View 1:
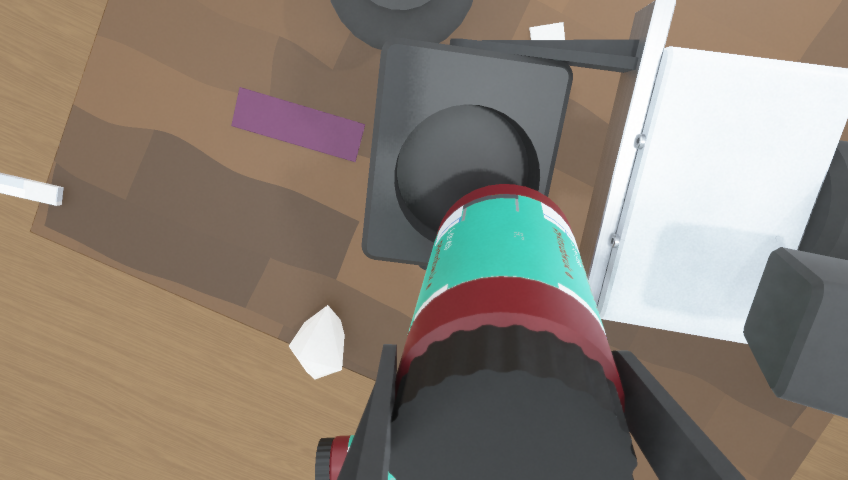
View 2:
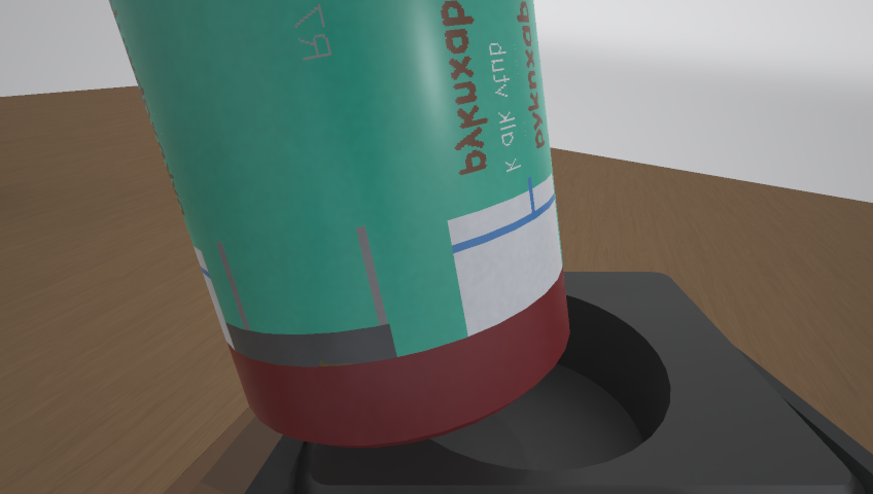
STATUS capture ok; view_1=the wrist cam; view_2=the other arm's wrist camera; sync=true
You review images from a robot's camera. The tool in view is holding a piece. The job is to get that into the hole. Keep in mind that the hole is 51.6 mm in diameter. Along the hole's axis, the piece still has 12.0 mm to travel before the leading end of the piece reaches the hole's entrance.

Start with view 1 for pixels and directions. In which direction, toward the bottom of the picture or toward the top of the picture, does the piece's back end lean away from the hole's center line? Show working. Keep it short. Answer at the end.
Leading end at (503, 245)
50 mm back along its center line: (504, 335)
If it were straight, that would be at (537, 307)
The difference has a component of 30.1 px toward the bottom of the picture
At about 3.75 px/mm, that's 30.1 / 3.75 = 8.0 mm
Its back end leans asin(8.0 / 50) = 9° that way, so its leading end points toward the top of the picture
Answer: Down

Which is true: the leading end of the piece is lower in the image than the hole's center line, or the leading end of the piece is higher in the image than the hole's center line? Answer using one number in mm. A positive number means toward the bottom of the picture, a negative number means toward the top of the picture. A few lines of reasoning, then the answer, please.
Leading end at (503, 245), hole at (467, 180)
Gap along the axis ≈ 12.0 mm
Pushed straight in, it lands at (497, 236)
Its miss has a component of 55.8 px toward the bottom of the picture
Scale that way ≈ 2.72 px/mm
Offset = 55.8 / 2.72 = 20.5 mm
Answer: +20.5

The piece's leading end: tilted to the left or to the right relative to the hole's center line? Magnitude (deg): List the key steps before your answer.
Leading end at (503, 245)
50 mm back along its center line: (504, 335)
If it were straight, that would be at (537, 307)
The difference has a component of 30.7 px to the left
At about 4.11 px/mm, that's 30.7 / 4.11 = 7.5 mm
Its back end leans asin(7.5 / 50) = 9° that way, so its leading end points to the right
Answer: Right, 9°
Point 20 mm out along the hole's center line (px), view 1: (472, 190)
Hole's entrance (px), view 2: (517, 353)
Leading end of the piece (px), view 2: (410, 347)
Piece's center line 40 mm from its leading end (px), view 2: (347, 61)
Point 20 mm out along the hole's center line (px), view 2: (526, 255)
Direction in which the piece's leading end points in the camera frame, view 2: [0.18, 0.94, 0.29]
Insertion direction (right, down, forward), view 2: [0.00, 0.91, 0.42]
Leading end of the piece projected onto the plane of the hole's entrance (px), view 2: (412, 410)

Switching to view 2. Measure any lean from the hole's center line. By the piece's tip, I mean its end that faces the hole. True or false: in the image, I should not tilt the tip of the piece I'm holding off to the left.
False

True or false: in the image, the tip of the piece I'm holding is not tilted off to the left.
True
